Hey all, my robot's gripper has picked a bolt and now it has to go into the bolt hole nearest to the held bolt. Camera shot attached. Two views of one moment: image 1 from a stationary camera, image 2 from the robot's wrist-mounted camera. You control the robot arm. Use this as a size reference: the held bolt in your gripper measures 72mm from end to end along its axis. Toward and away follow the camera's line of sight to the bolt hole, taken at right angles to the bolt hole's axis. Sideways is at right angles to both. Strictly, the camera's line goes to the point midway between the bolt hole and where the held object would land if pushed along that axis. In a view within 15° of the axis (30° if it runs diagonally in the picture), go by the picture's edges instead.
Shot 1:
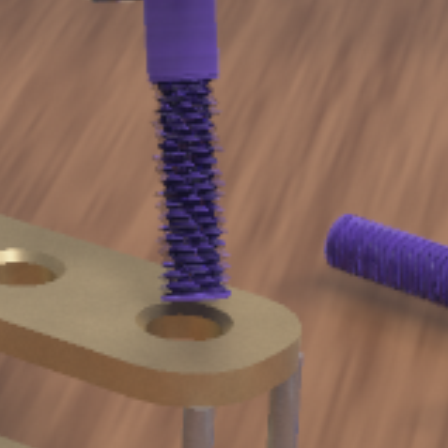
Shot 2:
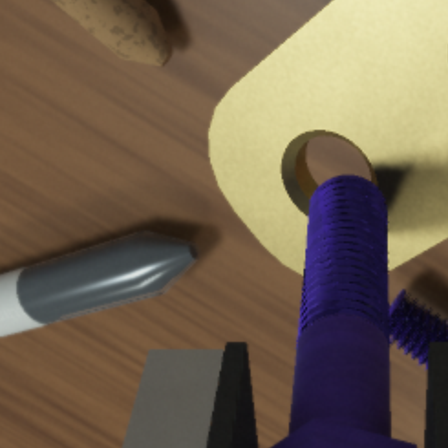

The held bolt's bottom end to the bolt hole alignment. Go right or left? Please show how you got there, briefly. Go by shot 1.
Tip at [196, 299], bolt hole at [184, 321]
Gap along the axis ≈ 2.1 mm
Pushed straight in, it lands at [195, 310]
Its miss has a component of 10.8 px right
Scale that way ≈ 6.19 px/mm
Offset = 10.8 / 6.19 = 1.7 mm
Answer: Left
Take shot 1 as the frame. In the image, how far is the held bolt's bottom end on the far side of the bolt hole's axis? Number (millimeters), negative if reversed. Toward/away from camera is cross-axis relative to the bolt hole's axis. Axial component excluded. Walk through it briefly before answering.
Shot 1: tip at [196, 299], bolt hole at [184, 321]
Shot 2: tip at [348, 209], bolt hole at [328, 180]
Let g be the gap along the axis, d the offset away from shot 1's camera, and s the offset to the right in shot 1
s ≈ 1.7 mm
In shot 1 it looks 3.7 mm out along the axis: 0.92 g + 0.4 d = 3.7
In shot 2 it looks 4.9 mm across the axis (right is positive): 0.93 d + 0.37 s = 4.9
Solving: g = 2.0 mm, d = 4.6 mm
Answer: 4.6
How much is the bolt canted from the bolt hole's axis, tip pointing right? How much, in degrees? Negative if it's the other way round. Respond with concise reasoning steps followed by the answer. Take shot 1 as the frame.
Tip at [196, 299]
30 mm back along its center line: [185, 115]
If it were straight, that would be at [204, 126]
The difference has a component of 19.5 px left
At about 6.25 px/mm, that's 19.5 / 6.25 = 3.1 mm
Its tail end leans asin(3.1 / 30) = 6° that way, so its tip points right
Answer: 6
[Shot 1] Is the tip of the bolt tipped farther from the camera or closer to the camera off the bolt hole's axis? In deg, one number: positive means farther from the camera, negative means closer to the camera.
-20
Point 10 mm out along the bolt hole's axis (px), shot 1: [186, 264]
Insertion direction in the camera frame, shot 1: [0.00, 0.93, 0.37]
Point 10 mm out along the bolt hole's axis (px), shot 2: [302, 212]
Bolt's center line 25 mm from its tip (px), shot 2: [345, 302]
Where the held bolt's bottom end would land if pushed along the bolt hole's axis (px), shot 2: [353, 202]
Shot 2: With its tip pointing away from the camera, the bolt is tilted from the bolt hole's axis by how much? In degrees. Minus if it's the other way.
13
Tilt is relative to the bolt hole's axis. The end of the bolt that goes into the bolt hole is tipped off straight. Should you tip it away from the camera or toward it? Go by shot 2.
toward
